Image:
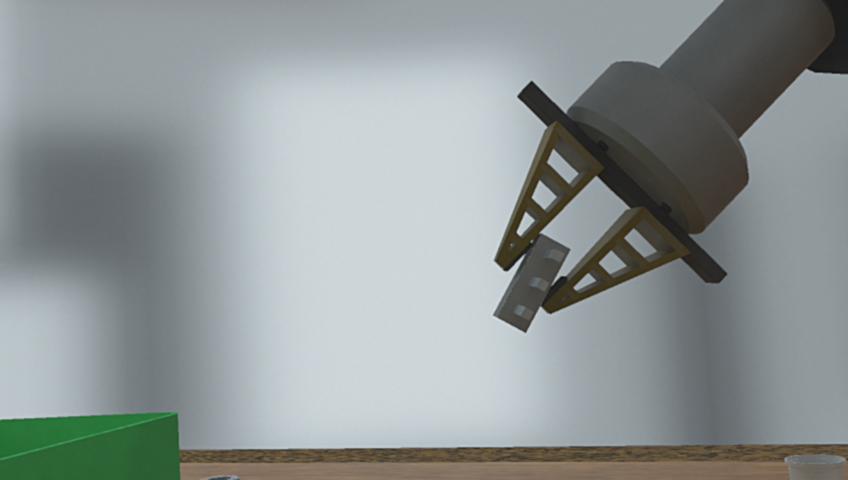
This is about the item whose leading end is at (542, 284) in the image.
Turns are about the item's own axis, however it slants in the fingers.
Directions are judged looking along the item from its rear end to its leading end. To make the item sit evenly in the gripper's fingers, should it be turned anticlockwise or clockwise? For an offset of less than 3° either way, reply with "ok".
anticlockwise
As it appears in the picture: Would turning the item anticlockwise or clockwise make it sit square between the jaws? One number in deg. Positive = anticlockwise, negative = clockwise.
-15.7
